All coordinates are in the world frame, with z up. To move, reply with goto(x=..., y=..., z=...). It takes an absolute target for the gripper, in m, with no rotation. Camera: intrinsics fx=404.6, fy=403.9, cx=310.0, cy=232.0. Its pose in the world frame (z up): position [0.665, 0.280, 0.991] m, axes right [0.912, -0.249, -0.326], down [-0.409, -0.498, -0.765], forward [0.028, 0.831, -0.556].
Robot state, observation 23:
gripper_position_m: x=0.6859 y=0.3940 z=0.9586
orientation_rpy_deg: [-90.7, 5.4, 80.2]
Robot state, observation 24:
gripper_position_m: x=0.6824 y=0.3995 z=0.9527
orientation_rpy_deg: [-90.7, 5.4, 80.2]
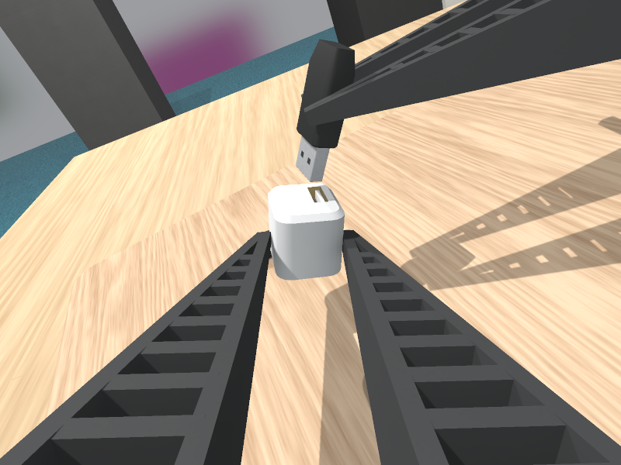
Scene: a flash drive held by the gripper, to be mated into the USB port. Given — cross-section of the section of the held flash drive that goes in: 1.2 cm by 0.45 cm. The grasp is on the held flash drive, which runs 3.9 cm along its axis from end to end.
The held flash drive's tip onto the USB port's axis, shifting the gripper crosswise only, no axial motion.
goto(x=0.6854, y=0.3991, z=0.9516)
